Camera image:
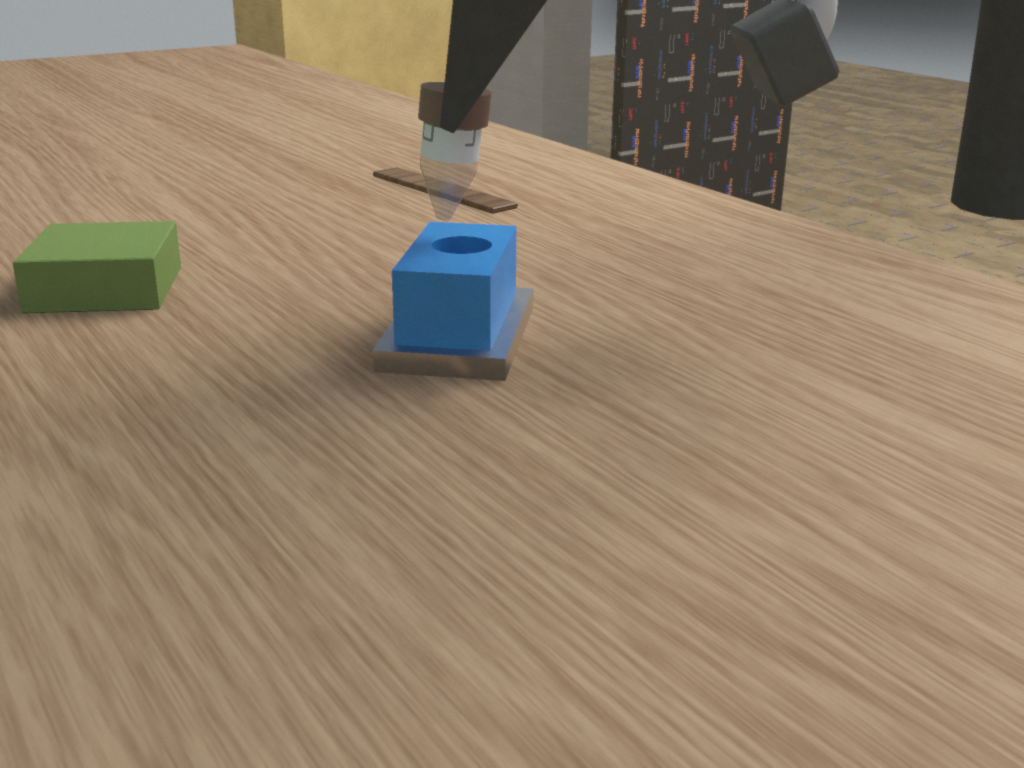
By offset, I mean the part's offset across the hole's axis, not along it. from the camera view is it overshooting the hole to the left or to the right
to the left
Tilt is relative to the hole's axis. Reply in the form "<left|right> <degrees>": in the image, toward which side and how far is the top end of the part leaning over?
right 6.5
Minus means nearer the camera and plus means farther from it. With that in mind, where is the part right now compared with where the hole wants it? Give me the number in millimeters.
+8.4 mm
